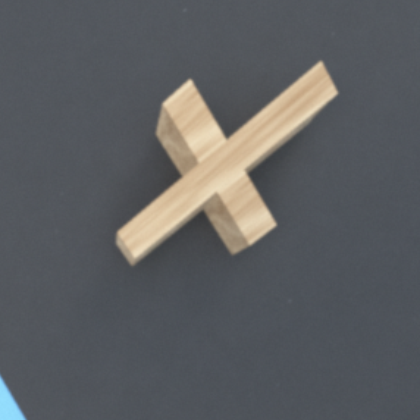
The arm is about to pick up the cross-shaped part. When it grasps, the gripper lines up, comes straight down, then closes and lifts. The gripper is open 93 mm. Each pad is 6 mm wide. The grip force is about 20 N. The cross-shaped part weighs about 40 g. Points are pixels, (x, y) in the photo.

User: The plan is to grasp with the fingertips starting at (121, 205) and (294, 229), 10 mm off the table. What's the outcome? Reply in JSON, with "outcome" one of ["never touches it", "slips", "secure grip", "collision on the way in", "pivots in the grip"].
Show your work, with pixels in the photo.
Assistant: Way in: clear.
The fingers overlap it by 15 mm from their tips.
Width at the pads: 63 mm
Once gripped, the pads press on it about 25° from head-on.
Weight: about 40 g
Center of mass: (213, 177), 18 mm horizontally from the middle of where it's gripped
The pads can hold that.
Answer: {"outcome": "secure grip"}
